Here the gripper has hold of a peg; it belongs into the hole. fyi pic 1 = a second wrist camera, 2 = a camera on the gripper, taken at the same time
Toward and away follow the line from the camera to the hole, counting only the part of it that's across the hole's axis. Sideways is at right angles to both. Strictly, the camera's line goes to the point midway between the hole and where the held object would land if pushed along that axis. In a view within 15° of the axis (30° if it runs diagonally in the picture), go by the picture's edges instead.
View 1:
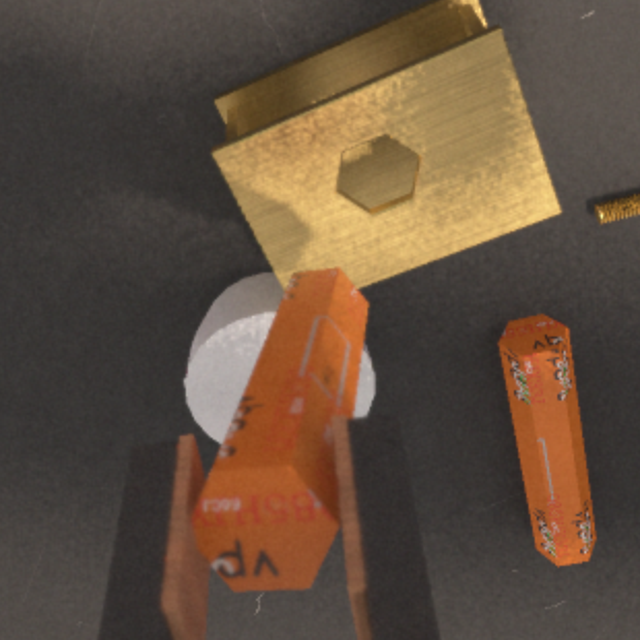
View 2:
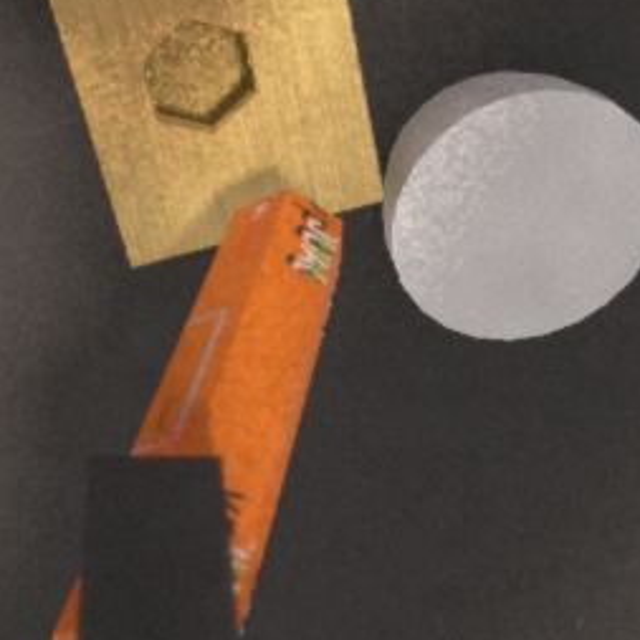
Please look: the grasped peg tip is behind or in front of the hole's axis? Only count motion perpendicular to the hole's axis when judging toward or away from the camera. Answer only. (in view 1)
behind
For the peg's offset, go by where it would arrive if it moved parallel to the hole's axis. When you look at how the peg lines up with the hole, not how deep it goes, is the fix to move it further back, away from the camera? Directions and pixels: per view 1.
No
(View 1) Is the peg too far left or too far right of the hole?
left
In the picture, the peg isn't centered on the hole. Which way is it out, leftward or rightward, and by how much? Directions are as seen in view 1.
Leftward, 17.5 mm
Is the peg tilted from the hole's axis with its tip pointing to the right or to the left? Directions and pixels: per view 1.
right
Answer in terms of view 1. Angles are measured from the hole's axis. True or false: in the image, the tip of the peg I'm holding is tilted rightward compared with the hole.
True
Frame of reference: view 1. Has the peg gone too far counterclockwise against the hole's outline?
No
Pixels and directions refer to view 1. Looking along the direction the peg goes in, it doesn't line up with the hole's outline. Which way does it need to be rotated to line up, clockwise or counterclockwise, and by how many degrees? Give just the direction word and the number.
counterclockwise 14
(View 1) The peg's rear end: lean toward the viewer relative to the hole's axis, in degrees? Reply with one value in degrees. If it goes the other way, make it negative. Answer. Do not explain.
+18
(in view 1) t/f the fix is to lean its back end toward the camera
false
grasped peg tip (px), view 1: (321, 308)
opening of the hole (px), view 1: (378, 176)
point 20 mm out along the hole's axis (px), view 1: (389, 219)
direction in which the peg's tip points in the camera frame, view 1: [0.19, -0.29, 0.94]
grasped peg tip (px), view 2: (286, 242)
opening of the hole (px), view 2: (201, 78)
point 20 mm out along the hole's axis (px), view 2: (211, 114)
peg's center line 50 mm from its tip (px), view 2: (219, 438)
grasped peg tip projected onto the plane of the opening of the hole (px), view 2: (260, 167)
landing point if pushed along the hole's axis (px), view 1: (311, 229)
